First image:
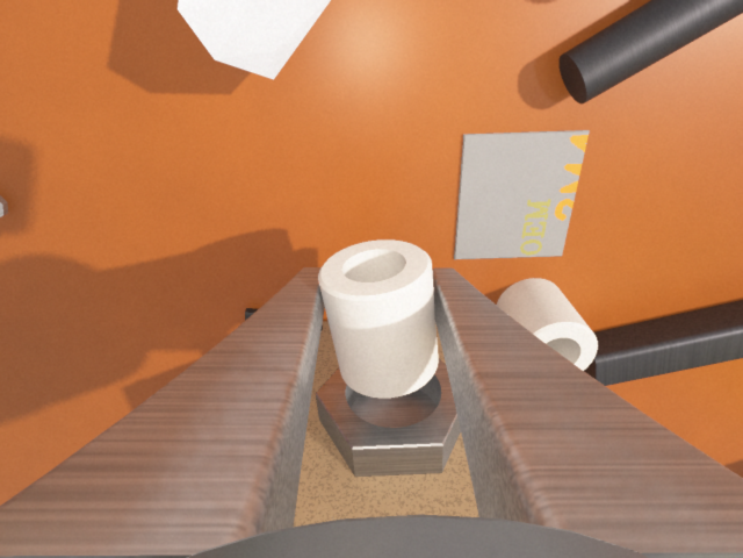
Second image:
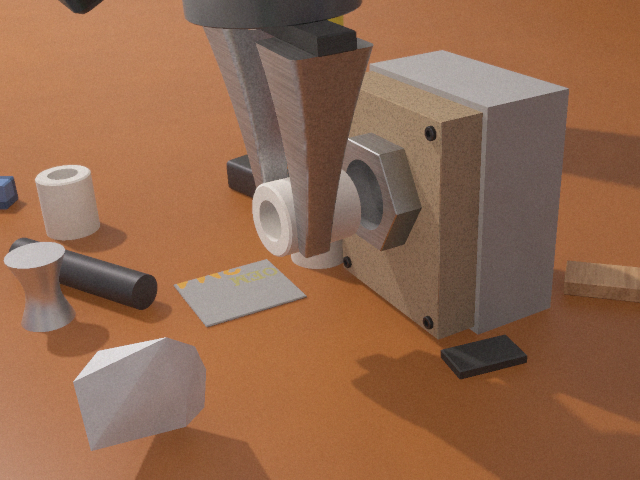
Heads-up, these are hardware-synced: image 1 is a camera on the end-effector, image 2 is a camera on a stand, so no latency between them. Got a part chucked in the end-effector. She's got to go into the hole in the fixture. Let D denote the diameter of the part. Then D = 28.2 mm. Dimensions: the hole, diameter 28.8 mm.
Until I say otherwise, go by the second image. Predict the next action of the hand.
Swing the part's back end 5° farther from the camera, pivoting on its leading end. Move the part 1.0 mm farther from the camera. Then guide it straight in.
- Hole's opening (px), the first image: [393, 389]
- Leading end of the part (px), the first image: [388, 359]
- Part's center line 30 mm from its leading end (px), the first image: [374, 270]
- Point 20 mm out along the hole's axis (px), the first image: [391, 335]
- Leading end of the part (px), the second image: [339, 202]
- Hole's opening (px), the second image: [363, 194]
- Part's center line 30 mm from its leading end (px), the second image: [274, 219]
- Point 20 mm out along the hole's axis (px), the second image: [319, 206]
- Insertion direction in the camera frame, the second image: [0.87, -0.25, 0.42]
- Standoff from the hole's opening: 11.5 mm
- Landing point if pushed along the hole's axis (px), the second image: [364, 195]
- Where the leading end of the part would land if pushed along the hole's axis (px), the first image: [389, 389]
